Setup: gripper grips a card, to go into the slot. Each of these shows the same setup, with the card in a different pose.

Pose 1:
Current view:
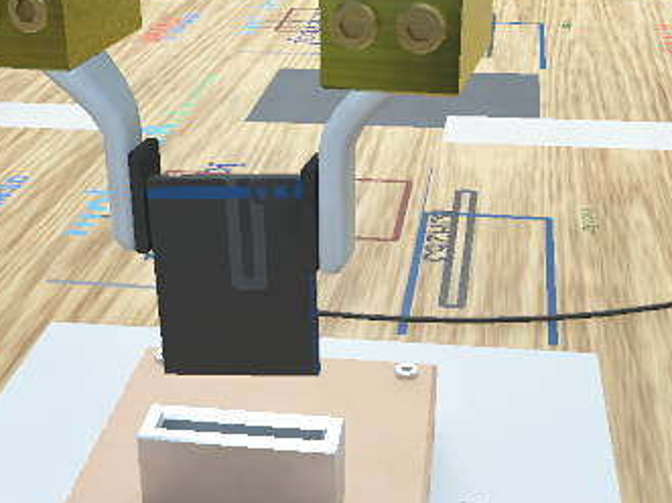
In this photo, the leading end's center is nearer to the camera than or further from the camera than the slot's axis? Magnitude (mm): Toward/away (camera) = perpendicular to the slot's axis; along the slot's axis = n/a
Further, 2.5 mm
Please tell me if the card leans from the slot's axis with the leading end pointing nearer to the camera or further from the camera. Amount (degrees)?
Nearer, 2°
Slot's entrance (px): (240, 426)

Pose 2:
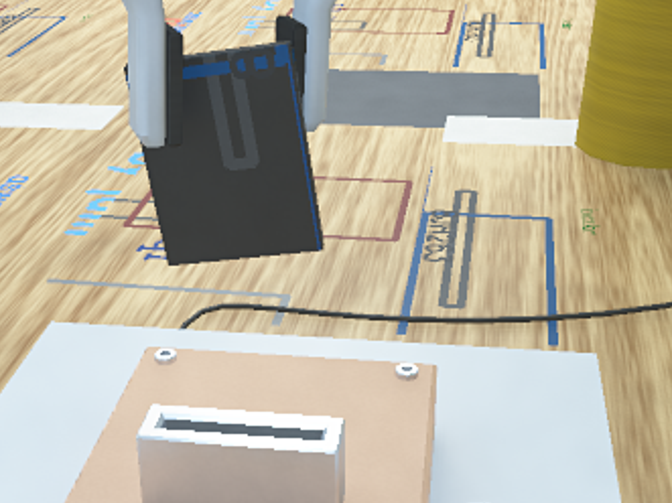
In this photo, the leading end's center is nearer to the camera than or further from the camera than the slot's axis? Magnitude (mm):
Further, 7.8 mm
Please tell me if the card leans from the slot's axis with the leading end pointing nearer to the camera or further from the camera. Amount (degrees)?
Further, 1°
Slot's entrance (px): (240, 426)

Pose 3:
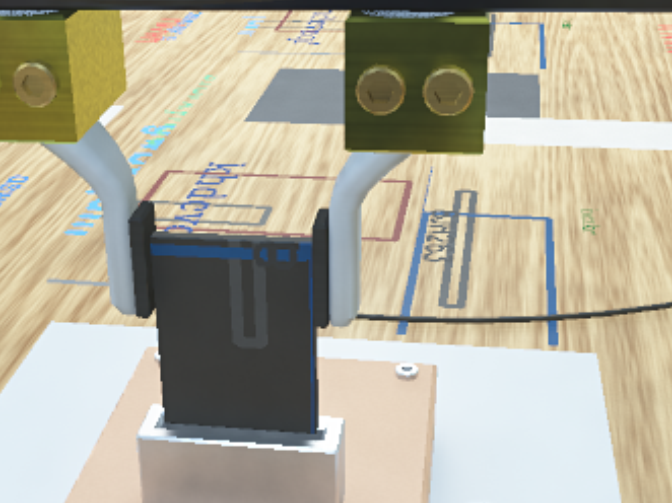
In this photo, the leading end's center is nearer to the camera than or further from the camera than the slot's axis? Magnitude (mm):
0.0 mm
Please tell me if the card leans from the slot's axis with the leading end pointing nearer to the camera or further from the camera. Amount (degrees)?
0°
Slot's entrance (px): (240, 426)

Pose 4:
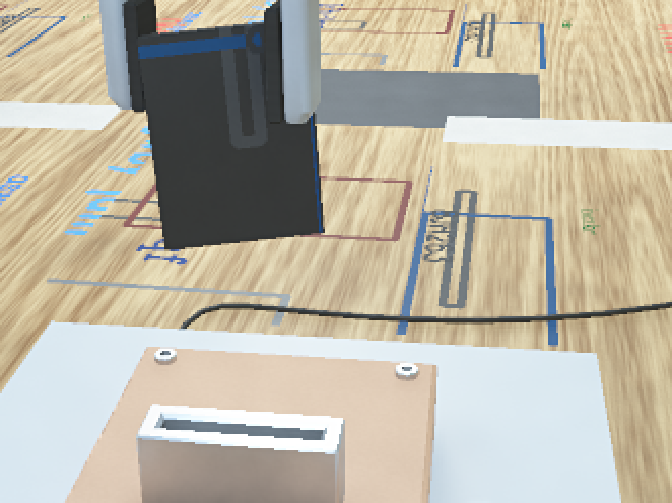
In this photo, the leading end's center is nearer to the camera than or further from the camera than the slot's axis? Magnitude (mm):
Further, 6.8 mm
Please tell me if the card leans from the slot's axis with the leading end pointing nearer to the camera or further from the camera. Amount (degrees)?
Nearer, 4°
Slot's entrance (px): (240, 426)

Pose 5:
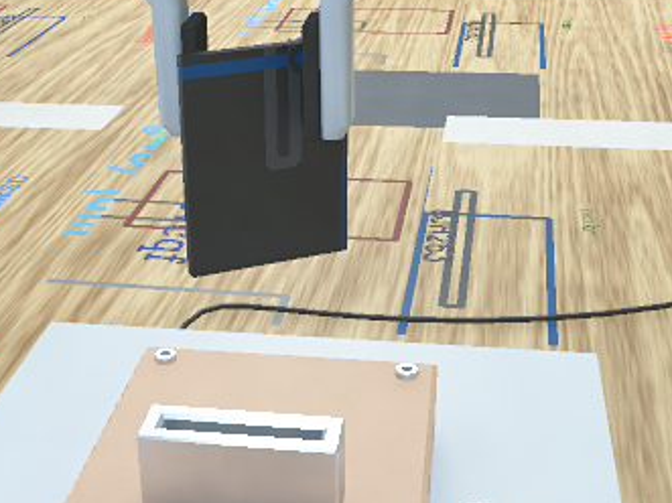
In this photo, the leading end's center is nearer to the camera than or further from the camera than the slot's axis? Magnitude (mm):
Further, 0.9 mm
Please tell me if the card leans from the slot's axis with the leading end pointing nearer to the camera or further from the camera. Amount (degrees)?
0°
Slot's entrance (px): (240, 426)

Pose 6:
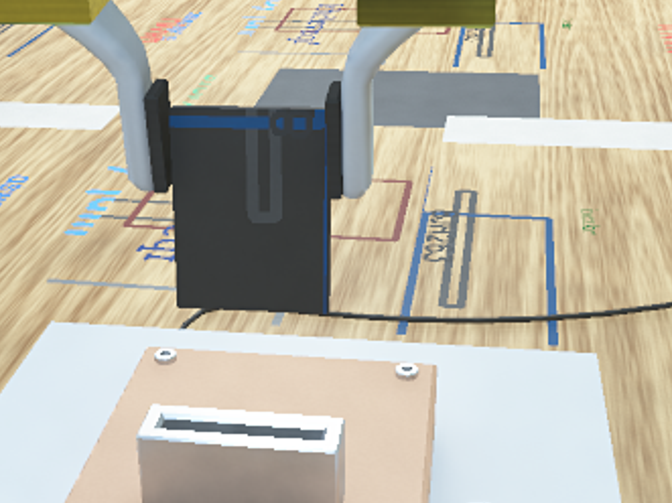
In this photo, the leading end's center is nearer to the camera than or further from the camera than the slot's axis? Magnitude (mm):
Further, 9.4 mm
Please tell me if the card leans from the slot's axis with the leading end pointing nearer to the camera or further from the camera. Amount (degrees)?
Nearer, 6°
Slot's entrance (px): (240, 426)

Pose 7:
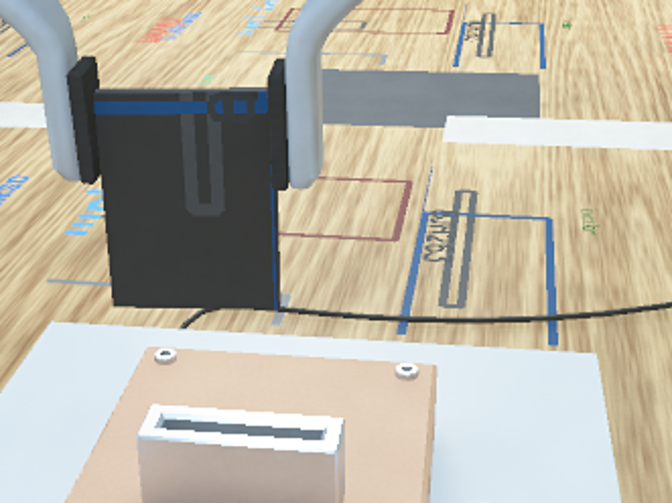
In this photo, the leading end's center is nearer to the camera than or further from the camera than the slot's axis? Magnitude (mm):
Nearer, 4.2 mm
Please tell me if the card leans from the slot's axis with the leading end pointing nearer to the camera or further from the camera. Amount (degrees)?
0°
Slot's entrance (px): (240, 426)

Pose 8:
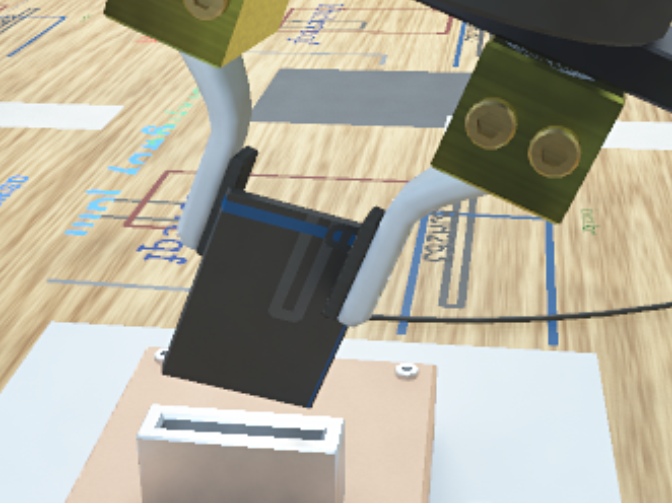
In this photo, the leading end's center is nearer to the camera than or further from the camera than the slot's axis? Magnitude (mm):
Nearer, 0.3 mm
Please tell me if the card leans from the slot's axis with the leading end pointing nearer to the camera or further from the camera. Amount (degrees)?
Further, 5°
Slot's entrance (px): (240, 426)
